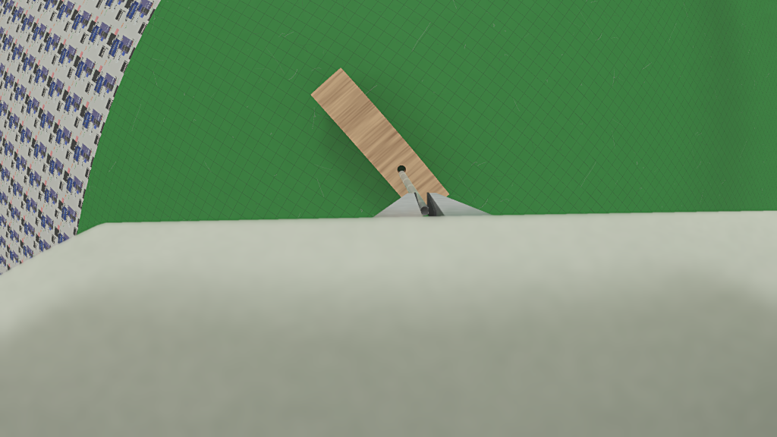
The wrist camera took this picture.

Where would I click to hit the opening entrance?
(401, 169)
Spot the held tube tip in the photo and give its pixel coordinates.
(401, 174)
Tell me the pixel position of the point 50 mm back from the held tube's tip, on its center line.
(414, 195)
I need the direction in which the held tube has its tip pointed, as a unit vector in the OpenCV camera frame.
[-0.08, -0.32, 0.94]
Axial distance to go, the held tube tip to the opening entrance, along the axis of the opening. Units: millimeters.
Hard to tell when looking along the axis: about 0 to 13 mm. A look from the side would settle it.
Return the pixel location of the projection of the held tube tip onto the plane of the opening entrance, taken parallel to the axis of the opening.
(401, 173)
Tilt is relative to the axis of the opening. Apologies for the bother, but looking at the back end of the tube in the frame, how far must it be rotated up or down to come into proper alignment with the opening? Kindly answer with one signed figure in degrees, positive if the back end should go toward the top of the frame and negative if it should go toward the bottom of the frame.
+2°
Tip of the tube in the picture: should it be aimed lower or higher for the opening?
lower
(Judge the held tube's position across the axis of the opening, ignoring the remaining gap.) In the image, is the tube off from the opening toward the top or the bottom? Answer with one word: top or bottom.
bottom
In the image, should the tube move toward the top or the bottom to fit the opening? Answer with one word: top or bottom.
top
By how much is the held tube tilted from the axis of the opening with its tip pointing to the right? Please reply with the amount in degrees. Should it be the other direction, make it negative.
-4
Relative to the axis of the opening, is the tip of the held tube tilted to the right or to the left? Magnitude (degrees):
left, 4°
